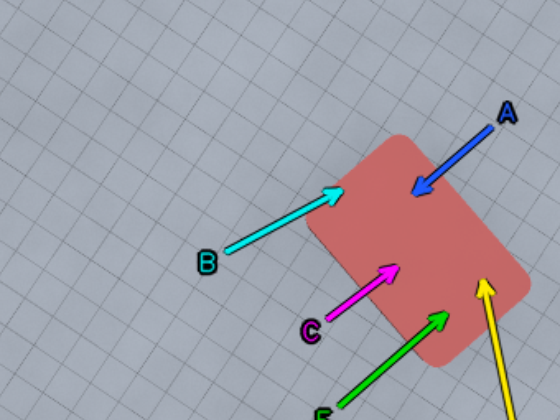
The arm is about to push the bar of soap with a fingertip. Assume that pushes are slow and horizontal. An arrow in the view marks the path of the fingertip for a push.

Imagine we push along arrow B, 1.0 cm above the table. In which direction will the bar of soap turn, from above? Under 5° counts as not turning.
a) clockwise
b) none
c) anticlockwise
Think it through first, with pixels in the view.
The push goes from (227, 251) to (339, 191).
In the view, it goes mostly right.
The center of mass is at (415, 250).
The push's line passes above the center of mass.
Pushing right, above the center of mass, turns it clockwise.
Answer: a
